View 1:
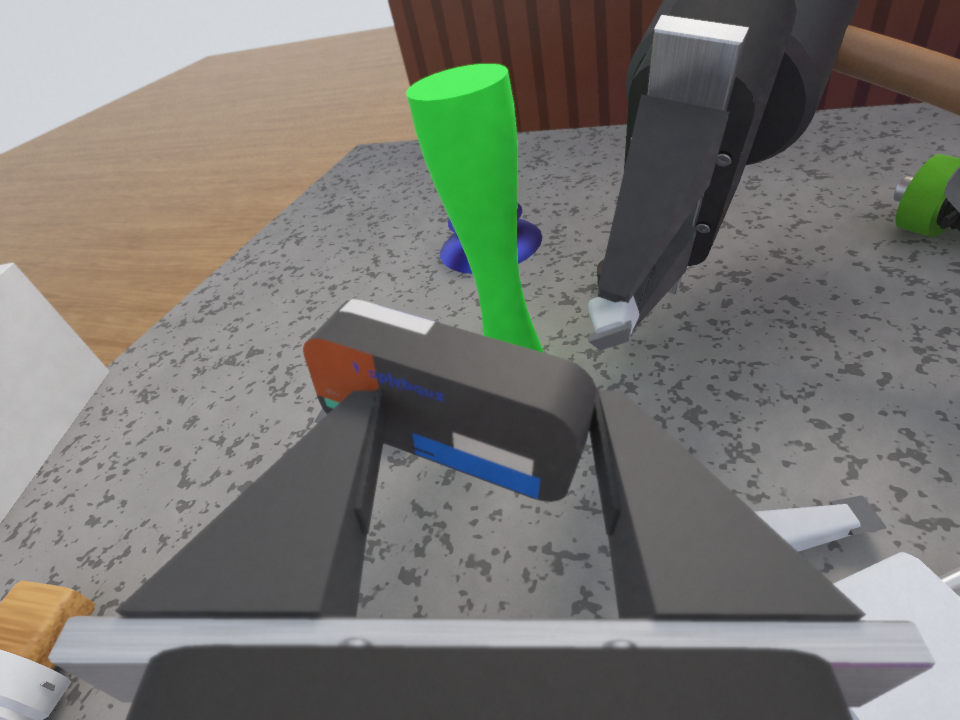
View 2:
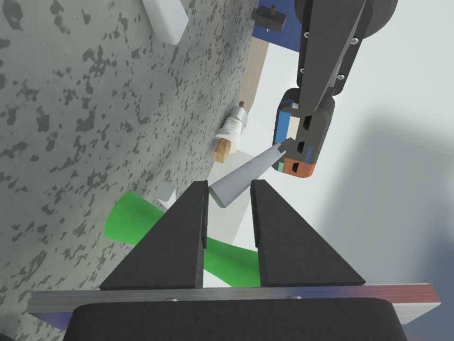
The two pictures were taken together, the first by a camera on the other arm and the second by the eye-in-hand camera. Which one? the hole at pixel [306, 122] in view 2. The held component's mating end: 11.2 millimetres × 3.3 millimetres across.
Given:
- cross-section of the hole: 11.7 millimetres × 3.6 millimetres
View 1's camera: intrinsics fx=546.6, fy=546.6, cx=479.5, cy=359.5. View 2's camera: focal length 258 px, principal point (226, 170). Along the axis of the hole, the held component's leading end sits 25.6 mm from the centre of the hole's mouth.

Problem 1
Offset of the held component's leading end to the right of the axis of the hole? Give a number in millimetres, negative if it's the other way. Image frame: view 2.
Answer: -5.1

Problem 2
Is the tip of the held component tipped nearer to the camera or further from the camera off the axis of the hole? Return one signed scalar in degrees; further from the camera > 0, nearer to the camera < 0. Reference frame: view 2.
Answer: -11

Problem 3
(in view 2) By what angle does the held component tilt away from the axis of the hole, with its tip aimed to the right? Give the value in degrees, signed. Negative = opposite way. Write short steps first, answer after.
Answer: Tip at (289, 141)
30 mm back along its center line: (242, 176)
If it were straight, that would be at (271, 188)
The difference has a component of 32.2 px to the left
At about 2.26 px/mm, that's 32.2 / 2.26 = 14.2 mm
Its rear end leans asin(14.2 / 30) = 28° that way, so its tip points to the right
=> 28

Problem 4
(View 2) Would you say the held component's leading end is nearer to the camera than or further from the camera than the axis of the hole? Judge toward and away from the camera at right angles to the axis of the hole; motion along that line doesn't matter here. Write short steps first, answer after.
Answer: View 2: tip at (289, 141), hole at (306, 122)
View 1: tip at (611, 340), hole at (551, 389)
Let g be the gap along the axis, d the offset away from view 2's camera, and s the offset to the right in view 2
s ≈ -5.1 mm
In view 2 it looks 10.8 mm out along the axis: 0.65 g + 0.76 d + 0.02 s = 10.8
In view 1 it looks 17.4 mm out along the axis: 0.75 g - 0.19 d + 0.63 s = 17.4
Solving: g = 25.6 mm, d = -7.5 mm
=> nearer

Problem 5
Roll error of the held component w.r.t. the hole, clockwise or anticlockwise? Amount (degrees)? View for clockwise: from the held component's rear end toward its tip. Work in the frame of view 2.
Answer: clockwise, 31°

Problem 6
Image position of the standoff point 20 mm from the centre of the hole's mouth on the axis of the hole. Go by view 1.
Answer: (577, 332)

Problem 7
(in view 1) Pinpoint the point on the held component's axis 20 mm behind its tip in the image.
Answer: (612, 325)

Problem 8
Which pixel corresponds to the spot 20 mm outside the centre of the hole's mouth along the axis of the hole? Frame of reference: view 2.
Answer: (298, 146)

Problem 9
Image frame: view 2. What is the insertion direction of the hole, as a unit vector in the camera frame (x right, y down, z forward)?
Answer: [0.39, -0.73, 0.56]

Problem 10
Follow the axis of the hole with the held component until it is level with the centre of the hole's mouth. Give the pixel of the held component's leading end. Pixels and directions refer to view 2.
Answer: (301, 109)

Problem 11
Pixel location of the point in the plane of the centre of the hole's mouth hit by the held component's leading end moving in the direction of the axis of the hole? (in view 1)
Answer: (583, 413)
